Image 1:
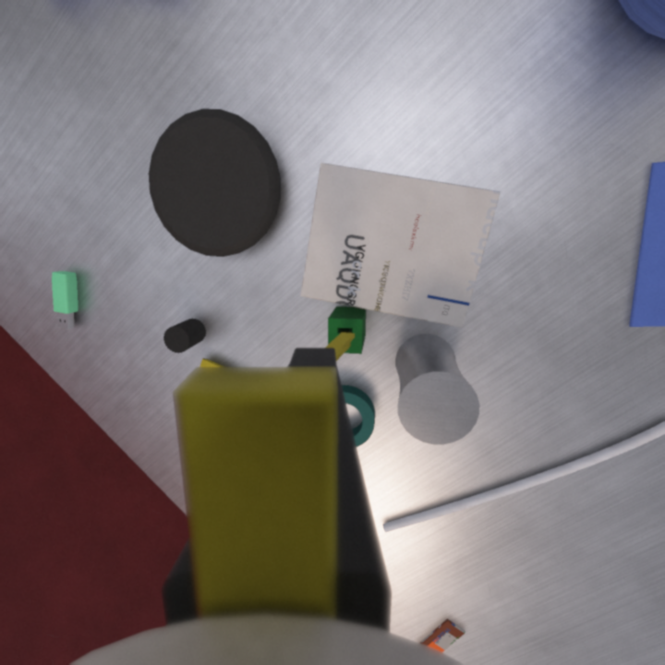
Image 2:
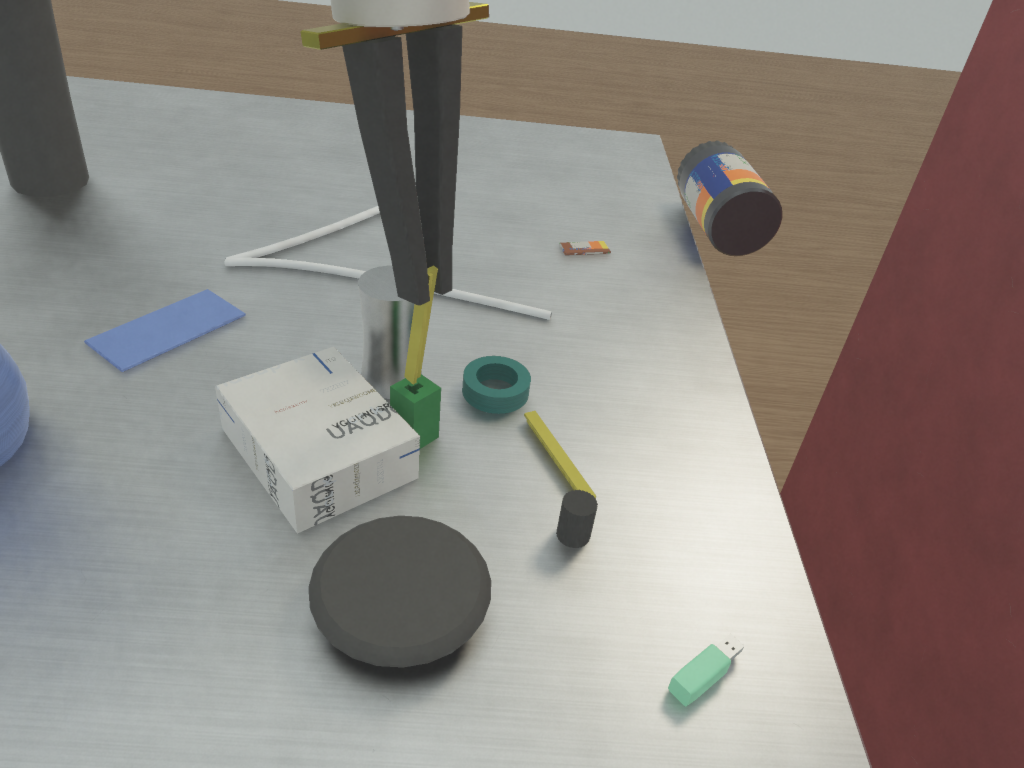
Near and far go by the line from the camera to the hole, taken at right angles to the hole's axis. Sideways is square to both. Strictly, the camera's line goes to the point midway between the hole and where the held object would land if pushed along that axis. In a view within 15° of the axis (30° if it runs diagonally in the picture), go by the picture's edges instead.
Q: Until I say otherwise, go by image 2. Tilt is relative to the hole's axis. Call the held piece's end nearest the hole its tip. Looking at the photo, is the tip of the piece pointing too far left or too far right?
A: It's pointing too far left.

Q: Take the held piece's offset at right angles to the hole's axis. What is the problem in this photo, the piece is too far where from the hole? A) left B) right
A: A

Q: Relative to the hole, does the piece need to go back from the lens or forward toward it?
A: Forward toward the lens, 2 mm.

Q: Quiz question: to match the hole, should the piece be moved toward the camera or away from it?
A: Toward it

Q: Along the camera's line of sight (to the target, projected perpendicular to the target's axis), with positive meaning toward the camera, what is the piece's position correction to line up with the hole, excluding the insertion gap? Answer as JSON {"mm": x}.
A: {"mm": 2}

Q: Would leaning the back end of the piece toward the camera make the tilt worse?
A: Yes
